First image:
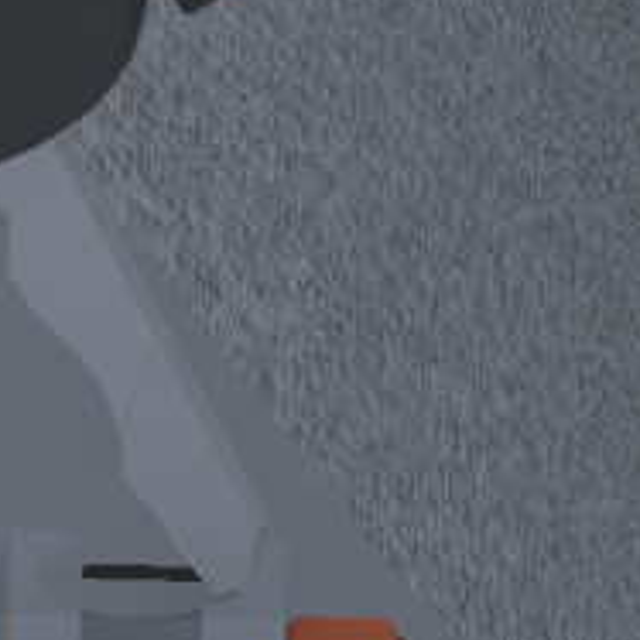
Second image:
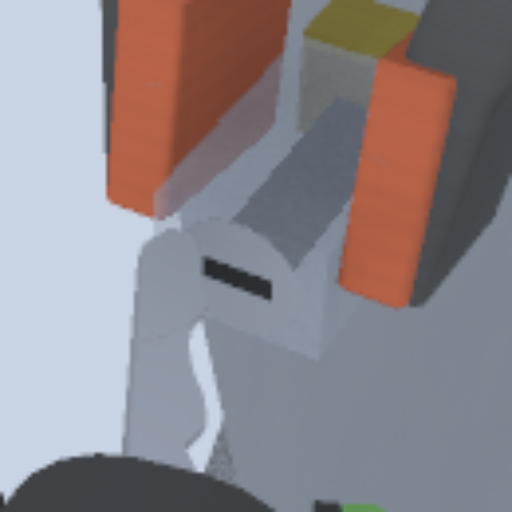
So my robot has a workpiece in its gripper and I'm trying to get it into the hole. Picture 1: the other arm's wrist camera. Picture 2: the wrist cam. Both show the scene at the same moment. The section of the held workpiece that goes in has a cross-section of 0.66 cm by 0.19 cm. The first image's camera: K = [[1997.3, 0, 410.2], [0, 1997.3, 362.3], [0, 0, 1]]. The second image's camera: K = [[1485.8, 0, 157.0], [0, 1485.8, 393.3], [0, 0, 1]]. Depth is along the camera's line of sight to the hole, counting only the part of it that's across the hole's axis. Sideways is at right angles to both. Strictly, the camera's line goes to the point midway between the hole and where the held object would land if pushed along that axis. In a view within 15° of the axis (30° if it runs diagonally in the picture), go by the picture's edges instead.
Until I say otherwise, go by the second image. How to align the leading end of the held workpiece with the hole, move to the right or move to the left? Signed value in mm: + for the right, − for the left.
6.3
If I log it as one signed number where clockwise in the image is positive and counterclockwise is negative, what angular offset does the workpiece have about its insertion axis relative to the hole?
18.5°
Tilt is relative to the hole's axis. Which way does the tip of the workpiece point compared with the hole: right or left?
Left
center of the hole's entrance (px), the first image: (142, 573)
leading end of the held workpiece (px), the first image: (236, 582)
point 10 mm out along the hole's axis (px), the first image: (144, 413)
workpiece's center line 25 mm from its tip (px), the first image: (34, 203)
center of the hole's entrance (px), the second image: (236, 277)
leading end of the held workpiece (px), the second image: (177, 238)
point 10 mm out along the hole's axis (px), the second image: (181, 345)
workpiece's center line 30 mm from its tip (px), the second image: (163, 498)
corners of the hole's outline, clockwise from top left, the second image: (202, 254), (272, 281), (271, 300), (202, 274)
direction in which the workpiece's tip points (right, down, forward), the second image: [0.05, -0.73, 0.68]
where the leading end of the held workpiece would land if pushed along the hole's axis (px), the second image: (181, 233)
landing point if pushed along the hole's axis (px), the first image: (236, 594)
